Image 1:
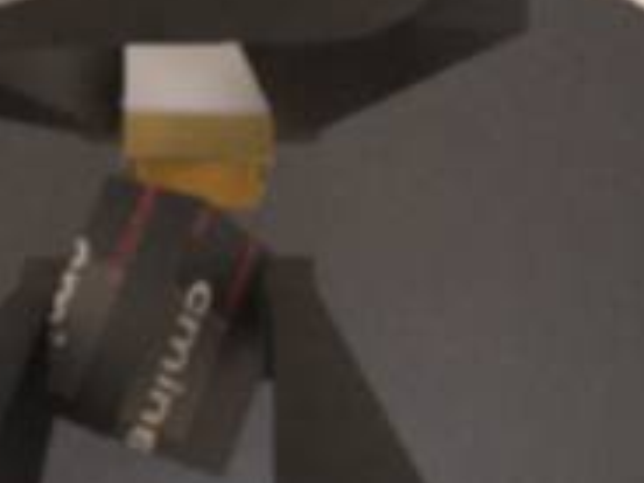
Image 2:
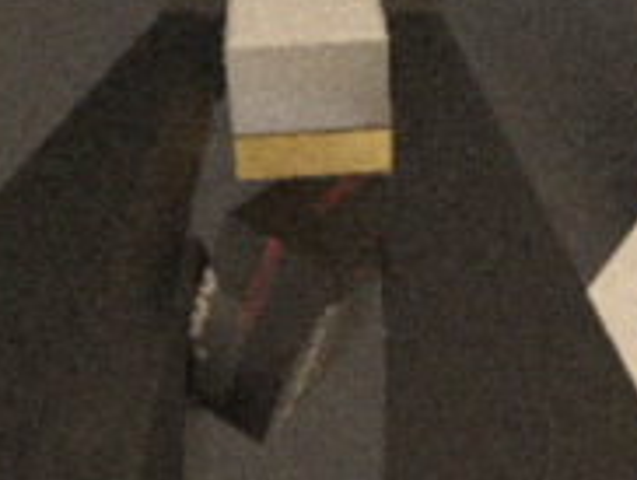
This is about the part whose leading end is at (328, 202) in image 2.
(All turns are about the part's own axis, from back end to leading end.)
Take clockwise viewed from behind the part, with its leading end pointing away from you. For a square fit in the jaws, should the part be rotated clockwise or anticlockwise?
Clockwise

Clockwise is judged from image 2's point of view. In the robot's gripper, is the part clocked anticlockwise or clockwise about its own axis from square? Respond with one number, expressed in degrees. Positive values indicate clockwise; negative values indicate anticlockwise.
26

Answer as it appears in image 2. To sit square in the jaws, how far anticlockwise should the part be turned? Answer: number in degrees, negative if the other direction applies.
26

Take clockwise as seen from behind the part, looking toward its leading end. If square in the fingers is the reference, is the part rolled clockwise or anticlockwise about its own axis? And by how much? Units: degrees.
Anticlockwise, 26°
